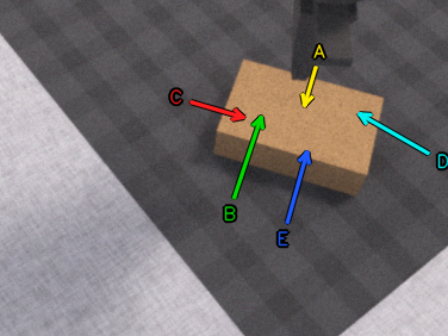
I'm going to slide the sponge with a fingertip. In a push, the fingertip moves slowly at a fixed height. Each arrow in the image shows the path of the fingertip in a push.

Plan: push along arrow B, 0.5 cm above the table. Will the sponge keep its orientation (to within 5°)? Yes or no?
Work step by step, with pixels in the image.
The push goes from (234, 197) to (261, 117).
In the image, it goes mostly up.
The center of mass is at (298, 125). Projected to the push's height, it's at (296, 133).
The push's line passes left of the center of mass.
Pushing up, left of the center of mass, turns it clockwise.
Answer: No
